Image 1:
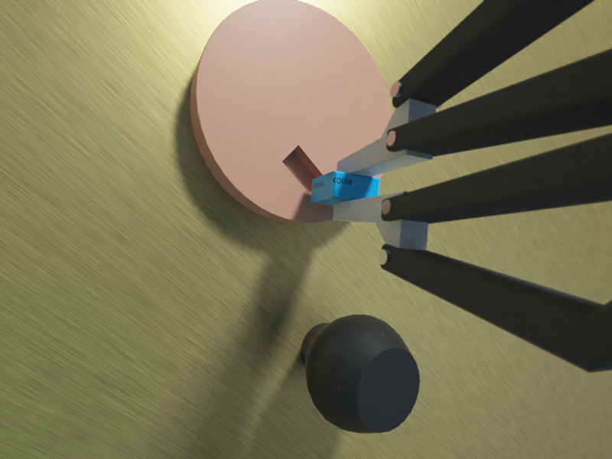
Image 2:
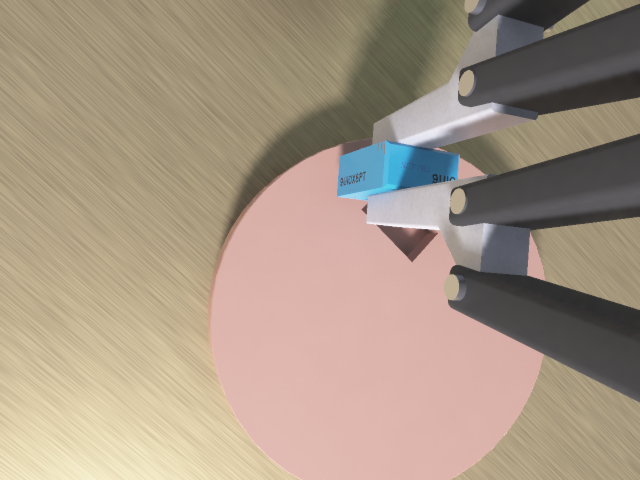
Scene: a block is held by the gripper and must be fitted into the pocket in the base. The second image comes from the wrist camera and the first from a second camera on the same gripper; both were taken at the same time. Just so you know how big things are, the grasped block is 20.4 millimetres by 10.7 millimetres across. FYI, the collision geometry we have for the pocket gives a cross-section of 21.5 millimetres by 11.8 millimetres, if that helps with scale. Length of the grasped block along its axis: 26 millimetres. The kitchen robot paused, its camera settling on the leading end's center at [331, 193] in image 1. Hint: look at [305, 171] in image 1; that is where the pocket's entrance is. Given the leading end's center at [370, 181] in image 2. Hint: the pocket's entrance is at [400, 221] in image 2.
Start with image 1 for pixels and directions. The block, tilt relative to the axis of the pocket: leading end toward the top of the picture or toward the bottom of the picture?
down

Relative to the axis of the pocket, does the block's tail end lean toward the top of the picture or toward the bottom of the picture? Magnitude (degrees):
2.2° up

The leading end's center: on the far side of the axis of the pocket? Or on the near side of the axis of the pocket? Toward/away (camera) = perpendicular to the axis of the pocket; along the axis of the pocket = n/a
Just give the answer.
far side

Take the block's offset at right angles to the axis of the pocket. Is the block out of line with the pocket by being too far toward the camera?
No

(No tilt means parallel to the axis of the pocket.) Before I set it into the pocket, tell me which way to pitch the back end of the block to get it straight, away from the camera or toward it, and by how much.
Away from the camera by 8.9°

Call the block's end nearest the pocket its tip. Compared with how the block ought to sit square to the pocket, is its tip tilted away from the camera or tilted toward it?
Away from the camera

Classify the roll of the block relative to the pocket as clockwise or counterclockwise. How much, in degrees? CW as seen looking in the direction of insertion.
39.4° counterclockwise

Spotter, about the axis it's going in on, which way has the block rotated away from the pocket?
Counterclockwise
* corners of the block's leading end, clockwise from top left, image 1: [313, 181], [350, 186], [348, 205], [311, 201]
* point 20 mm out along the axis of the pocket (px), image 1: [328, 163]
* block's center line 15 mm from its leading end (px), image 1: [345, 190]
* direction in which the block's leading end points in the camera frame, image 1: [-0.33, -0.01, 0.95]
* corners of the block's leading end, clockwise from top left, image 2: [340, 160], [401, 170], [399, 202], [338, 194]
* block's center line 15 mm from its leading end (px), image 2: [399, 175]
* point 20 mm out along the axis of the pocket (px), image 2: [431, 218]
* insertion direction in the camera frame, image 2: [-0.25, 0.01, 0.97]
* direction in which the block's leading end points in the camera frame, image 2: [-0.40, 0.02, 0.92]
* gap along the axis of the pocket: 5.3 mm
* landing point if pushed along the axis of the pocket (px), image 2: [364, 183]
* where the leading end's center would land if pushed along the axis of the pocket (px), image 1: [325, 194]
